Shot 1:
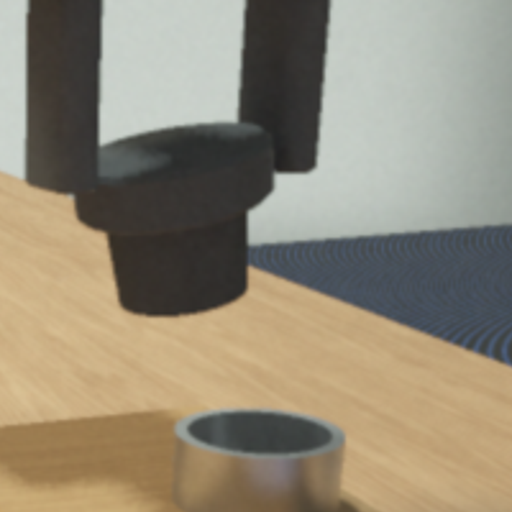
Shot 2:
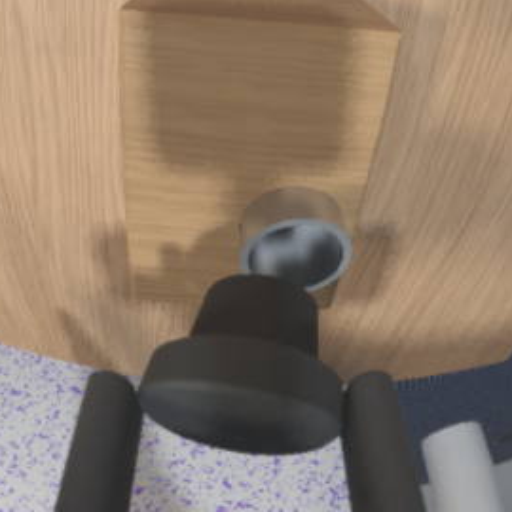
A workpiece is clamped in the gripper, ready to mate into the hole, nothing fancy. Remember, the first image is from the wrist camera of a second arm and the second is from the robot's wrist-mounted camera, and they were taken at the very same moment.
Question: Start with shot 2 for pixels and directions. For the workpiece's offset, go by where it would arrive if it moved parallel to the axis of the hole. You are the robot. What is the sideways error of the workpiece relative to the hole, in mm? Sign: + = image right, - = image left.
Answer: -8.8 mm
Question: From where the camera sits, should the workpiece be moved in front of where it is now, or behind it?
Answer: behind
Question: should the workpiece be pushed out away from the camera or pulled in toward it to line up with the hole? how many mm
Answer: pushed out away from the camera, 12.4 mm
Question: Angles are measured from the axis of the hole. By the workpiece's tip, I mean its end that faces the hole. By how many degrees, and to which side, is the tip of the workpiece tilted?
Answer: 11° to the right
